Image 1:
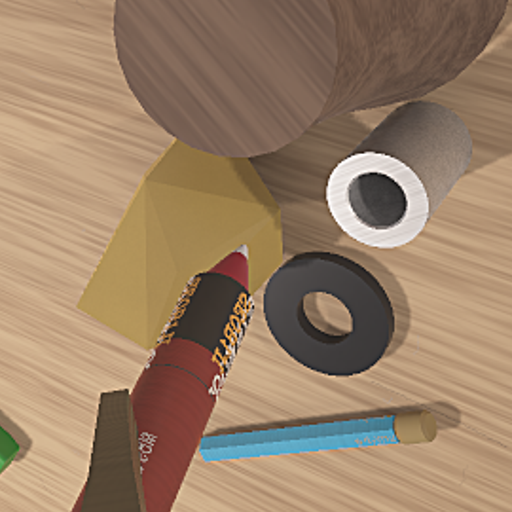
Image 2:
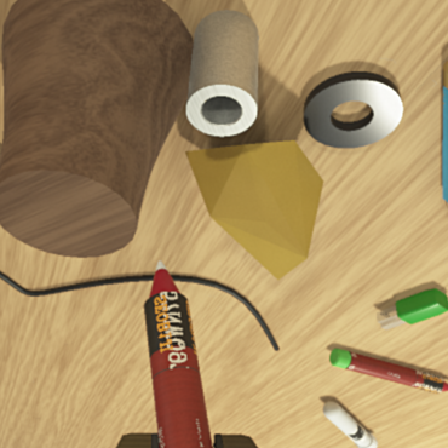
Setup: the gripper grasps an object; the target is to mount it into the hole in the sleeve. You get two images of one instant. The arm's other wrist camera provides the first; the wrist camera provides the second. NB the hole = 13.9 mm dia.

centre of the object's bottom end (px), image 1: (243, 247)
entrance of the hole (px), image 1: (376, 200)
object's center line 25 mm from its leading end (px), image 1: (202, 335)
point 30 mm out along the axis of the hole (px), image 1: (330, 254)
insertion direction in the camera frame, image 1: [0.55, -0.35, 0.76]
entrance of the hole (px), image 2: (221, 111)
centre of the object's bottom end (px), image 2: (160, 262)
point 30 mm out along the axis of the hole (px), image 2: (216, 179)
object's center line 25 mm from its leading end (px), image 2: (170, 332)
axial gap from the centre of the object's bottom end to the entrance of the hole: 59.9 mm
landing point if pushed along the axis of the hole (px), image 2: (177, 117)
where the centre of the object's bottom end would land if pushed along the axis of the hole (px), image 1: (353, 140)
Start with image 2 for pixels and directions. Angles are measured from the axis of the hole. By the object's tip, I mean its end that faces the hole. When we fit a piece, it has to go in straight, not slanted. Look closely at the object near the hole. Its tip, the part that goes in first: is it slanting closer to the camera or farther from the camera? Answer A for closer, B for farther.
B
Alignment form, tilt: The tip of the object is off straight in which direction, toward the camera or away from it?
The tip is off straight by 7° away from the camera.
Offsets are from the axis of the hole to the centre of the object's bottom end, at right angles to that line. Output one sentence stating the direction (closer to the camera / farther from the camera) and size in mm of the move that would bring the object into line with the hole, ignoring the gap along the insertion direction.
Move it 4.7 mm closer to the camera.
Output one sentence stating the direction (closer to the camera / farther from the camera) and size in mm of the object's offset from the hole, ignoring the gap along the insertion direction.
The object is 4.7 mm farther from the camera.
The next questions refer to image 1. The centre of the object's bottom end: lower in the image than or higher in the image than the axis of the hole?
higher
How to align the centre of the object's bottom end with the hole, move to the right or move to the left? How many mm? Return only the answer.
7.3 mm right
